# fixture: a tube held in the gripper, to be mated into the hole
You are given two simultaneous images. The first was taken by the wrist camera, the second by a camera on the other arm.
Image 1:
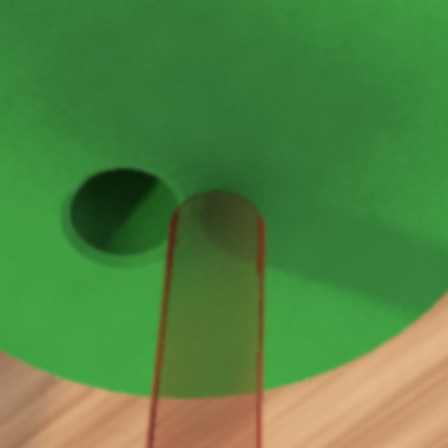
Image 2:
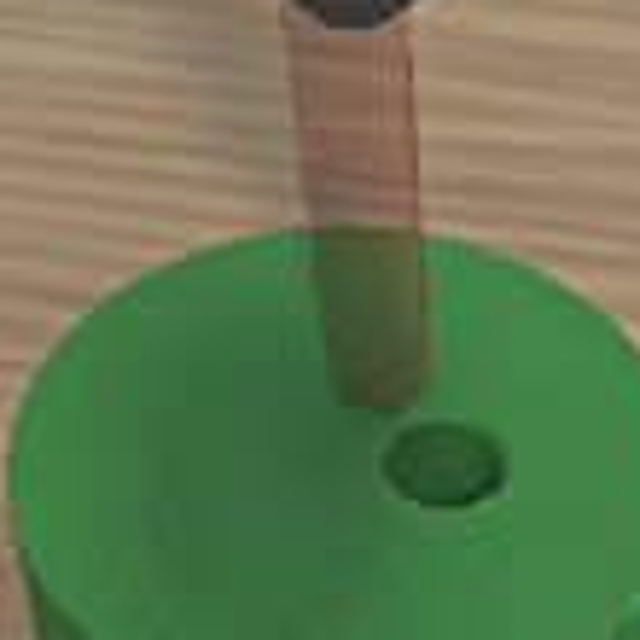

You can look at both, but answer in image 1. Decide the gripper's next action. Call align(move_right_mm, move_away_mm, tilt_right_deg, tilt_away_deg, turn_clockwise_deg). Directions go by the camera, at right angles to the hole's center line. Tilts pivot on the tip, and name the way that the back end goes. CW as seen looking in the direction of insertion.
align(-12.1, 1.2, 4, 8, 0)
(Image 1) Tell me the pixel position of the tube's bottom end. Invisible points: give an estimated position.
(217, 229)
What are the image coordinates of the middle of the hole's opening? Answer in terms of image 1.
(124, 217)
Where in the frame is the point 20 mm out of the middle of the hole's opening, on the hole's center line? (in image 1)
(124, 316)
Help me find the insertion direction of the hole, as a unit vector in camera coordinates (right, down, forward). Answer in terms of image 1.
[-0.02, -0.57, 0.82]
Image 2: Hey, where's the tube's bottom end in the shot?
(380, 376)
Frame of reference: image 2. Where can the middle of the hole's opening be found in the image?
(443, 457)
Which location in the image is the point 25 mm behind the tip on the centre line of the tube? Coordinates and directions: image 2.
(367, 241)
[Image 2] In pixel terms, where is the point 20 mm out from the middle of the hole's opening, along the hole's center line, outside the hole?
(450, 339)
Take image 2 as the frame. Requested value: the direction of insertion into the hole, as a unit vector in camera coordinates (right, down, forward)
[0.04, 0.70, 0.72]
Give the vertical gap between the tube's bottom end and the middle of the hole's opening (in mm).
5
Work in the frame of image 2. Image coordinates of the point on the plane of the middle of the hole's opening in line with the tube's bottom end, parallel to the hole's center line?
(380, 401)
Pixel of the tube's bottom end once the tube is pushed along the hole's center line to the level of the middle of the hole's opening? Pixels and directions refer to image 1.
(216, 208)
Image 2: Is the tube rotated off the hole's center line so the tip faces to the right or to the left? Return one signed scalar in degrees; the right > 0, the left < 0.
4
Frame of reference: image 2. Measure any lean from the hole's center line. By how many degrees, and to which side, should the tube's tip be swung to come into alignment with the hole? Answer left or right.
4 degrees, left
